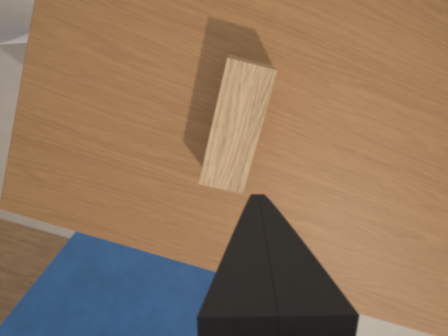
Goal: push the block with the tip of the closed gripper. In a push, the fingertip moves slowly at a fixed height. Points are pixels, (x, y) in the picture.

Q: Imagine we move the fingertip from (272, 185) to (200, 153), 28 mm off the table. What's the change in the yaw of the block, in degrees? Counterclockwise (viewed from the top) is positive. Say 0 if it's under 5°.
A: -41
